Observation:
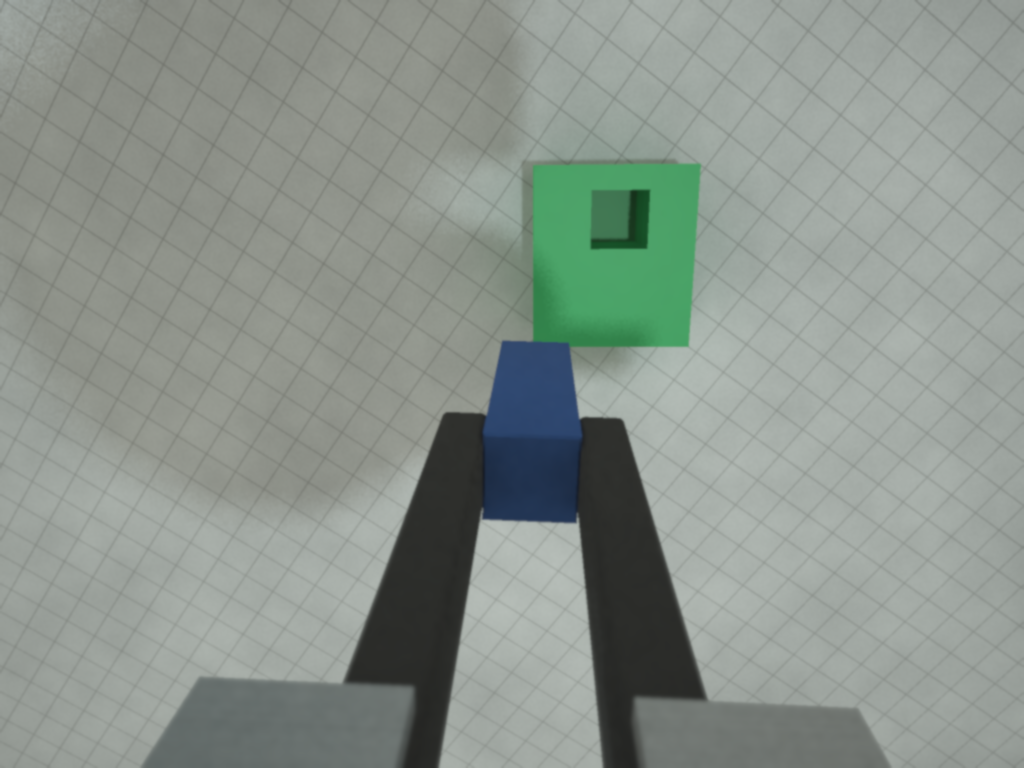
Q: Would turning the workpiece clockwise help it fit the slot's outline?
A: No.
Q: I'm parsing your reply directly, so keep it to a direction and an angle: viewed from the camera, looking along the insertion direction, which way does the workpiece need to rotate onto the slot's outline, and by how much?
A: counterclockwise 1.8°
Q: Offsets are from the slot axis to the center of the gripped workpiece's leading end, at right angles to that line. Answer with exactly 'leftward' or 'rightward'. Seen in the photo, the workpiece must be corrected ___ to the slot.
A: rightward
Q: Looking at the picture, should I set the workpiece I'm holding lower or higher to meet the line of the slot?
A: higher
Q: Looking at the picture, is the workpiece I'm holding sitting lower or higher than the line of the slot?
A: lower
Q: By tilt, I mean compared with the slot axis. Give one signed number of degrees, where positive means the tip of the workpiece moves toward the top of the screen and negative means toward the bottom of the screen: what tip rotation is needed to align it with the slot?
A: -2.4
